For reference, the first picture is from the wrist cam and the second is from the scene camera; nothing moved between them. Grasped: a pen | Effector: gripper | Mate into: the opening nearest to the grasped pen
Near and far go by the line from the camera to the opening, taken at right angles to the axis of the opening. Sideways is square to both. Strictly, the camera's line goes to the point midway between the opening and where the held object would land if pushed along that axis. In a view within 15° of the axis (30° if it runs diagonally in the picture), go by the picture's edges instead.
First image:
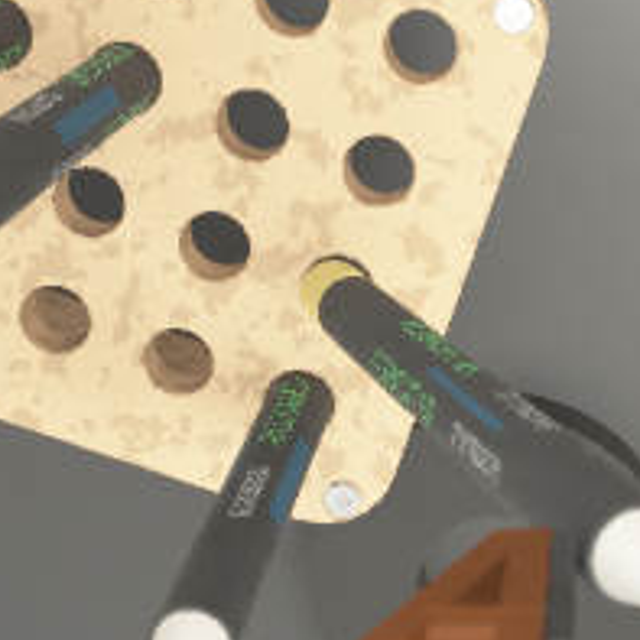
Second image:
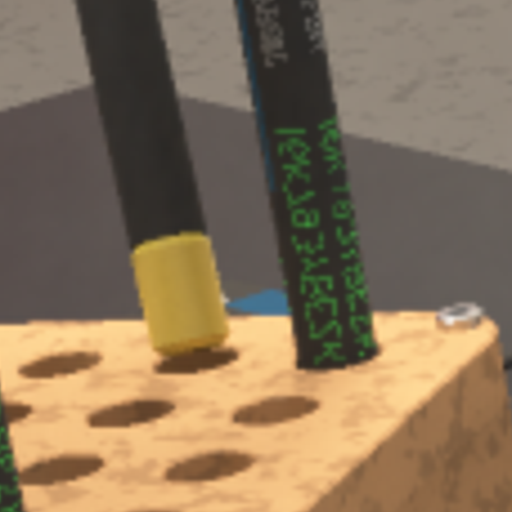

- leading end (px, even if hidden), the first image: (331,292)
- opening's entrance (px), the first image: (337,290)
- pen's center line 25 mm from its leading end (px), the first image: (375,330)
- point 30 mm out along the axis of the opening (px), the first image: (304,361)
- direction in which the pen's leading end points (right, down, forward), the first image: [-0.34, -0.24, 0.91]
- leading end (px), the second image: (193,350)
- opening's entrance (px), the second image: (197,359)
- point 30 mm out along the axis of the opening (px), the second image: (148,97)
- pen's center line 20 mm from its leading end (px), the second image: (153,173)
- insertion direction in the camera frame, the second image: [0.13, 0.93, 0.34]
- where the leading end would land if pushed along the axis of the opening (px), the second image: (195,361)
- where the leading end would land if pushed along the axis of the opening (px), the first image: (332,289)
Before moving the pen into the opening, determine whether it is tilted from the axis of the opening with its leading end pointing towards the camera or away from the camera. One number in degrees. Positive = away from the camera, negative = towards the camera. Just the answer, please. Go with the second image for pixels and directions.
-20
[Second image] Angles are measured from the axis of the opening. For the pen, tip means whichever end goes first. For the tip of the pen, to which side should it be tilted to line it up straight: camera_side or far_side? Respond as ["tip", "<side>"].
["tip", "far_side"]
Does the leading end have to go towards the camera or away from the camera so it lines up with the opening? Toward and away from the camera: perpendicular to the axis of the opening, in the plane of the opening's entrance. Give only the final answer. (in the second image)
away
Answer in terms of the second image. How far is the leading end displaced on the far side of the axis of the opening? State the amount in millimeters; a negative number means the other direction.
-0.7
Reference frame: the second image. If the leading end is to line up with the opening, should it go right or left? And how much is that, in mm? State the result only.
0.2 mm right
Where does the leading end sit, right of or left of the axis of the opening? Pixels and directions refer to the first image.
left
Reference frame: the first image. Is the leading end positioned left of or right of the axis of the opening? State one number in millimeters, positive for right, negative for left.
-0.7
